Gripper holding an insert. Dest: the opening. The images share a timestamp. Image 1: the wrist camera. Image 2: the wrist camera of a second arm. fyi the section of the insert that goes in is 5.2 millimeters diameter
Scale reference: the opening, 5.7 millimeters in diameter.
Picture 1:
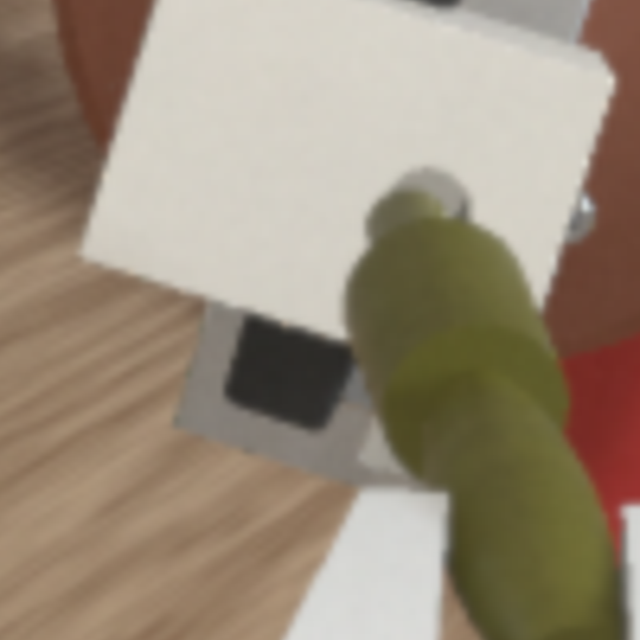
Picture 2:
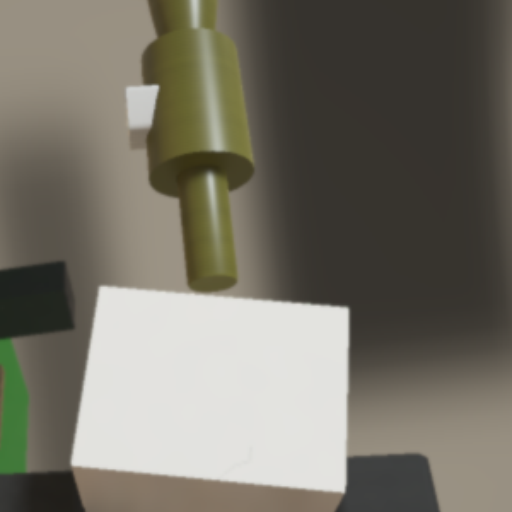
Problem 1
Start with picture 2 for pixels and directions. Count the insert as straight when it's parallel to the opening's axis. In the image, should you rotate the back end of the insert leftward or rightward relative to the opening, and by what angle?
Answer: Rightward, 11.0°

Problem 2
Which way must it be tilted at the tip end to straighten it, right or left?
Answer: left

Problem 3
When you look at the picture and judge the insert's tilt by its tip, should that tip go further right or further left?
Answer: The tip should go further left.

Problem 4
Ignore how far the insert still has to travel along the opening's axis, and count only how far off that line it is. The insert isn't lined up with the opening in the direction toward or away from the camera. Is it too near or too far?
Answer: Too far

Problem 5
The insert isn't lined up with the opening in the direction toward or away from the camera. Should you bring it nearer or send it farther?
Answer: Nearer

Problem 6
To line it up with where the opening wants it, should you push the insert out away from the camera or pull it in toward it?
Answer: Pull in

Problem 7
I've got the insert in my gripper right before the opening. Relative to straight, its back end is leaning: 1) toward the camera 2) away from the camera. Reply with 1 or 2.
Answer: 1

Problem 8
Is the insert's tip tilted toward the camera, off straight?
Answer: No.
